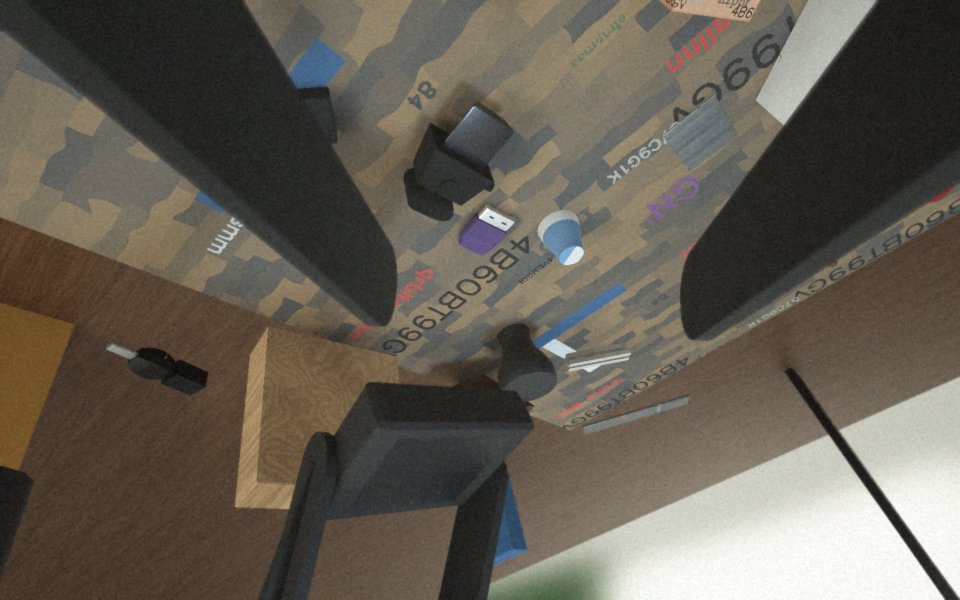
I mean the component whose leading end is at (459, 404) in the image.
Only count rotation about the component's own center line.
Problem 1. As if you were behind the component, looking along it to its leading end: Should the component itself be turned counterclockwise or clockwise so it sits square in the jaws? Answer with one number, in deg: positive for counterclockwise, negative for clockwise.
6.6

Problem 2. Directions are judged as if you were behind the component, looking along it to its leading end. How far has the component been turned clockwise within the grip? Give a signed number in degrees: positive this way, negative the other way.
6.6

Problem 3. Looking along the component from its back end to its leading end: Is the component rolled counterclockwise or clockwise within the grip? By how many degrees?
clockwise, 6.6°
